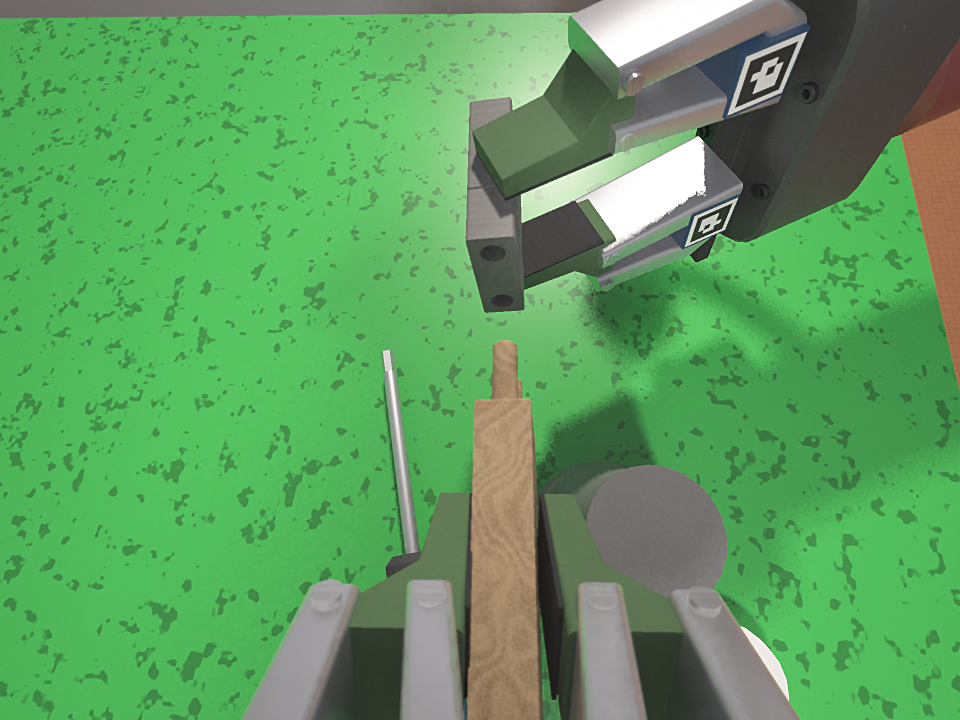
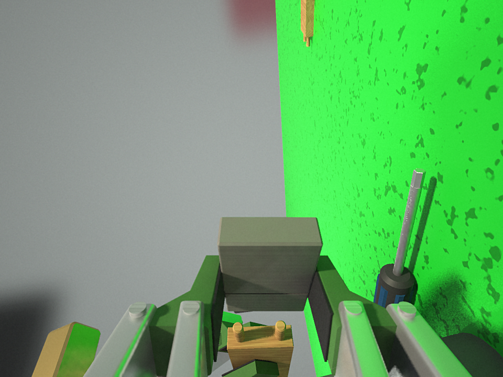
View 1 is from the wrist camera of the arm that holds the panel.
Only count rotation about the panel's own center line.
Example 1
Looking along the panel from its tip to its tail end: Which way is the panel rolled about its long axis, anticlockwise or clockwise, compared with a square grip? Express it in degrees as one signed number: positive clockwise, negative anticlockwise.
+7.1
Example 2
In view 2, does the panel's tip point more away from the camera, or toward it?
Toward
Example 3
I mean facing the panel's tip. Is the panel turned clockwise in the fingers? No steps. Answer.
Yes
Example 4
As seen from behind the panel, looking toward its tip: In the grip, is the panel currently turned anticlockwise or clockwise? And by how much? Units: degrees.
Anticlockwise, 7.1 deg
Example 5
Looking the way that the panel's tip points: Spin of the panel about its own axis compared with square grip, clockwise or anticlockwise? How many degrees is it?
Anticlockwise, 7.1 deg
